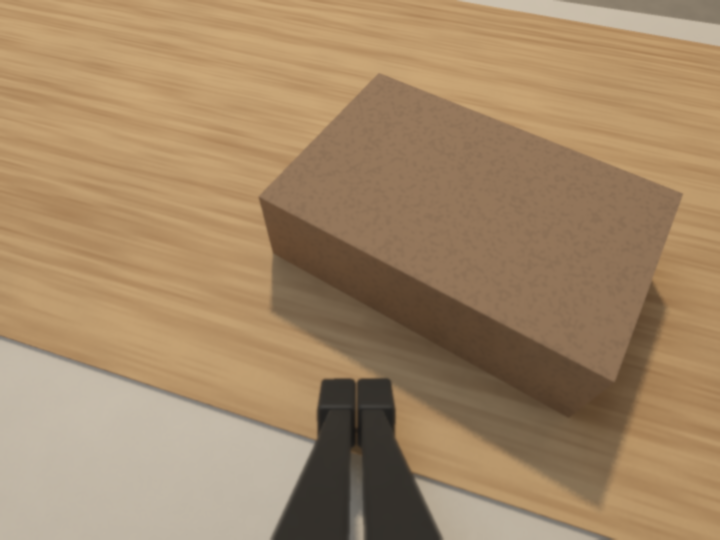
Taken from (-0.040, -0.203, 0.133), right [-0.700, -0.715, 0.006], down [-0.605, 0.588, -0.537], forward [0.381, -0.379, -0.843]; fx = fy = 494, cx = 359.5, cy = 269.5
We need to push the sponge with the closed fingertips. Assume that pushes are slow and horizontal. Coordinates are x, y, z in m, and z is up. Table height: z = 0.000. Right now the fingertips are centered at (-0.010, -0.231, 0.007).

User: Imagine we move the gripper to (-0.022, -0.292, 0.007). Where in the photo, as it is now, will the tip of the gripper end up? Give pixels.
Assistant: (531, 283)

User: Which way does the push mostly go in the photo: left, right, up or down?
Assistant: right

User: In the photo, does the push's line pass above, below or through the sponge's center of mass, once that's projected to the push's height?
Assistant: Below it

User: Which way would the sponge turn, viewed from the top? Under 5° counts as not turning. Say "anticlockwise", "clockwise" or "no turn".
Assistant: anticlockwise

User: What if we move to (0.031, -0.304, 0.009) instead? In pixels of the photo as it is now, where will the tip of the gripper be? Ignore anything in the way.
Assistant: (422, 165)
